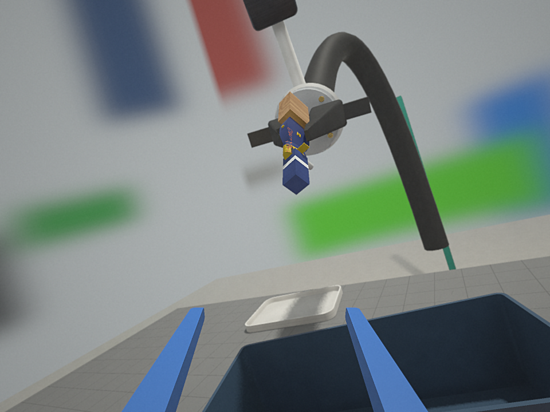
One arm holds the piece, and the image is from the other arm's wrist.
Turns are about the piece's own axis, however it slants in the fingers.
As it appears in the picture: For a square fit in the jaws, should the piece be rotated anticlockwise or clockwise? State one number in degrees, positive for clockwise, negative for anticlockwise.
30
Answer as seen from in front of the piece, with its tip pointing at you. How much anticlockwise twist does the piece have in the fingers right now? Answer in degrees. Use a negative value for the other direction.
30
